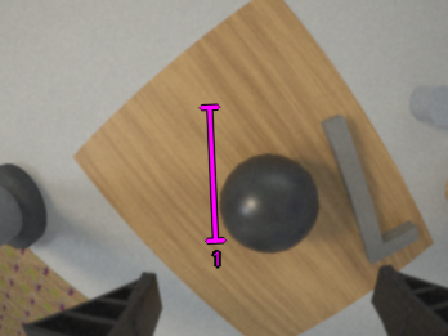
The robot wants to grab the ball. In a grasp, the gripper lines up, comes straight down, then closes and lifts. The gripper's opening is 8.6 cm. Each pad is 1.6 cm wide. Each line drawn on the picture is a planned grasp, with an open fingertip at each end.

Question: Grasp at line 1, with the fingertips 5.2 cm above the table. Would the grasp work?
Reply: No
